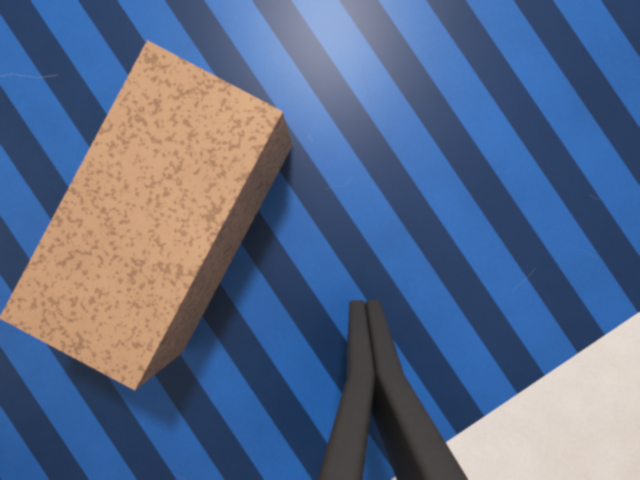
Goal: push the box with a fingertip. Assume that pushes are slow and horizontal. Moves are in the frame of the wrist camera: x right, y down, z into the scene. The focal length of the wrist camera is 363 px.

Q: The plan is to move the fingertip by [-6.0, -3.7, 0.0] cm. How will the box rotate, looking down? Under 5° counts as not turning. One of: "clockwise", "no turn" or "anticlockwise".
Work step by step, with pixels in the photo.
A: The push goes from [363, 322] to [152, 192].
In the photo, it goes mostly left.
The center of mass is at [167, 218].
The push's line passes above the center of mass.
Pushing left, above the center of mass, turns it counterclockwise.
Answer: anticlockwise

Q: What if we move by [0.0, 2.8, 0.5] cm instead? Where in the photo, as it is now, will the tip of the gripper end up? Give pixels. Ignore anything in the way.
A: [360, 412]

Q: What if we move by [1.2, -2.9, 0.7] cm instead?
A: [399, 220]
